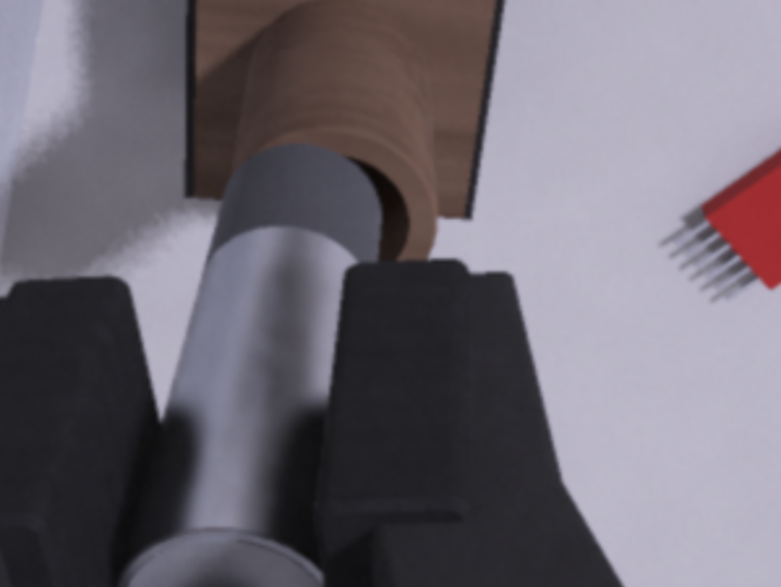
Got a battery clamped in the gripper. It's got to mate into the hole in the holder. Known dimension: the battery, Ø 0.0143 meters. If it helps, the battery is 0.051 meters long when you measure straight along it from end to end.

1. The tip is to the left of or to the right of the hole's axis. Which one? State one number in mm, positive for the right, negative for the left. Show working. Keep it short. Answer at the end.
Tip at (301, 213), hole at (331, 224)
Gap along the axis ≈ 6.6 mm
Pushed straight in, it lands at (305, 177)
Its miss has a component of 29.6 px to the left
Scale that way ≈ 10.57 px/mm
Offset = 29.6 / 10.57 = 2.8 mm
Answer: -2.8
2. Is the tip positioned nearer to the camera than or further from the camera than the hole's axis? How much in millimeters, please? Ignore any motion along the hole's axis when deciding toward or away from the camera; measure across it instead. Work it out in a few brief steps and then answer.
Tip at (301, 213), hole at (331, 224)
Gap along the axis ≈ 6.6 mm
Pushed straight in, it lands at (305, 177)
Its miss has a component of 44.8 px nearer to the camera
Scale that way ≈ 9.16 px/mm
Offset = 44.8 / 9.16 = 4.9 mm
Answer: 4.9 mm nearer
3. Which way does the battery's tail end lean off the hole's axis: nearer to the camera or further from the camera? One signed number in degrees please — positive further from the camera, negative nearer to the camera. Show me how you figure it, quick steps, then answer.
Tip at (301, 213)
30 mm back along its center line: (265, 417)
If it were straight, that would be at (283, 424)
The difference has a component of 4.7 px nearer to the camera
At about 10.61 px/mm, that's 4.7 / 10.61 = 0.4 mm
Its tail end leans asin(0.4 / 30) = 1° that way, so its tip points further from the camera
Answer: -1
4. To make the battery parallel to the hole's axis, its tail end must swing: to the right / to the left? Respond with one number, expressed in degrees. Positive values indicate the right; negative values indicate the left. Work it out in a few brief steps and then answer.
Tip at (301, 213)
30 mm back along its center line: (265, 417)
If it were straight, that would be at (283, 424)
The difference has a component of 18.8 px to the left
At about 13.75 px/mm, that's 18.8 / 13.75 = 1.4 mm
Its tail end leans asin(1.4 / 30) = 3° that way, so its tip points to the right
Answer: +3
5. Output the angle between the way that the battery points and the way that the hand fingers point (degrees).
0
